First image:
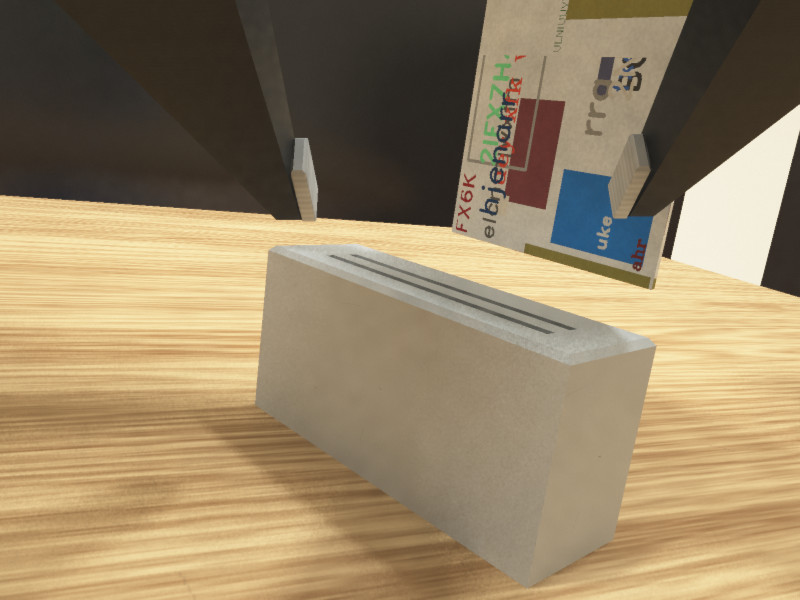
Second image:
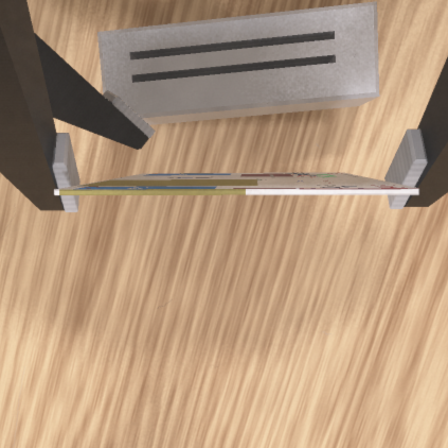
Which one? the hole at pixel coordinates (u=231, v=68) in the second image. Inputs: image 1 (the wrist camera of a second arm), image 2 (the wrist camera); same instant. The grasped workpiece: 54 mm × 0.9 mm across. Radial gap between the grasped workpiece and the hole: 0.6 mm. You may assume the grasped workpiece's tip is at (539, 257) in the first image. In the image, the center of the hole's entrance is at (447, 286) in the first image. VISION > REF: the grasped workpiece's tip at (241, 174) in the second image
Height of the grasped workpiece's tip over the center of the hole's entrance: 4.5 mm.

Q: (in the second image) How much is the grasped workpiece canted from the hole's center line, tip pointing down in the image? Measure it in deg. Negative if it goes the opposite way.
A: 0

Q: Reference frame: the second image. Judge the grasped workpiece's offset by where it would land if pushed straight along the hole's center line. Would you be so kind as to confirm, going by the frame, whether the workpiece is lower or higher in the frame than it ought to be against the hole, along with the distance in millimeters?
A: Lower, 28.1 mm

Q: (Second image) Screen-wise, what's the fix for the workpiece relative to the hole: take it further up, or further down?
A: Take it further up on the screen.

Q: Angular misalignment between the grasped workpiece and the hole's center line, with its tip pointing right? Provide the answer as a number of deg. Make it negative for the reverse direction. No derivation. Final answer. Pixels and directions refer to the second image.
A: 0

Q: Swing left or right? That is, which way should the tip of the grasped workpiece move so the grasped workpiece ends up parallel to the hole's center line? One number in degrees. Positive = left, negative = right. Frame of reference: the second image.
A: 0

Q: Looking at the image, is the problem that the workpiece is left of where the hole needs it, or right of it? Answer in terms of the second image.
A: It's right of it.

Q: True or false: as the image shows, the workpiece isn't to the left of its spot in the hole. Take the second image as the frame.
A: True

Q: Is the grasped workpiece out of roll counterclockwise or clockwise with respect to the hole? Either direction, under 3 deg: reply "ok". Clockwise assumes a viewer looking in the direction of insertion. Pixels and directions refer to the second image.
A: clockwise

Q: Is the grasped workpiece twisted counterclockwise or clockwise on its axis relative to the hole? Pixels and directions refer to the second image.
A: clockwise

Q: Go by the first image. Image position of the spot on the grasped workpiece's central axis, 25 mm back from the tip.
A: (561, 136)

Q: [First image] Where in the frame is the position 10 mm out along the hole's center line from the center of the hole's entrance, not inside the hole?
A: (455, 232)

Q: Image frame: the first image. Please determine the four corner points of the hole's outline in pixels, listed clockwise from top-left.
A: (350, 255), (357, 254), (575, 328), (568, 329)

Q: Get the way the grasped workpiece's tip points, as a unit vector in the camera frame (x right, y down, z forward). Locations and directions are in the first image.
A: [-0.14, 0.96, 0.23]

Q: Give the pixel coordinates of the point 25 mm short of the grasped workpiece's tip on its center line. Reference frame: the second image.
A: (239, 177)

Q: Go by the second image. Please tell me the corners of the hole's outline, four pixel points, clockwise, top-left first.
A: (132, 74), (334, 54), (334, 62), (133, 82)

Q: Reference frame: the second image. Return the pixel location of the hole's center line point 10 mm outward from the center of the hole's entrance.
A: (230, 63)

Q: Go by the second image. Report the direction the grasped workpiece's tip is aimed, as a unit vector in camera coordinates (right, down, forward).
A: [0.12, -0.19, 0.97]

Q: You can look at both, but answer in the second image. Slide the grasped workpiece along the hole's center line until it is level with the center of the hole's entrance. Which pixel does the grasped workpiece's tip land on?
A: (241, 174)

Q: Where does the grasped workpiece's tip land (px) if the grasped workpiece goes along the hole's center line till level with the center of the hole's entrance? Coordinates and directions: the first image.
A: (535, 278)

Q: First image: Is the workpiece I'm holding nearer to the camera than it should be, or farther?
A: It's farther than it should be.

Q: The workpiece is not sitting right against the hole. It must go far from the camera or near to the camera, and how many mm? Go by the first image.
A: Near to the camera, by 22.8 mm.
